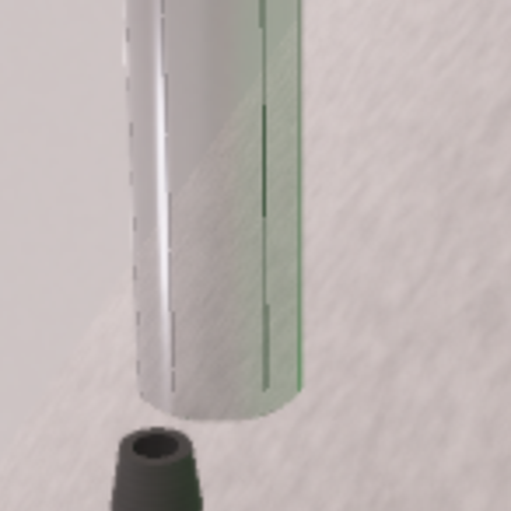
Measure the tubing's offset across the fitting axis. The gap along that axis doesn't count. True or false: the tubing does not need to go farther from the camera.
True
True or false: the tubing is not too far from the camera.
False
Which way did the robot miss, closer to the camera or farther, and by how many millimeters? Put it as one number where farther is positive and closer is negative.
+7.1 mm
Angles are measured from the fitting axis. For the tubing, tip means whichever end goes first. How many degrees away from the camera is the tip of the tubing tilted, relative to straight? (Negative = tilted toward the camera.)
-2°
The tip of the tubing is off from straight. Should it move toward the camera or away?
away
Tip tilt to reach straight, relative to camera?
2° away from the camera.
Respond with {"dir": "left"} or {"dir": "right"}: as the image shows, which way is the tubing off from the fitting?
{"dir": "right"}
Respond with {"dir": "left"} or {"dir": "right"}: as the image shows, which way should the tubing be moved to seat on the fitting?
{"dir": "left"}
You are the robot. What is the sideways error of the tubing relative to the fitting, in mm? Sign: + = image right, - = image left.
+4.2 mm
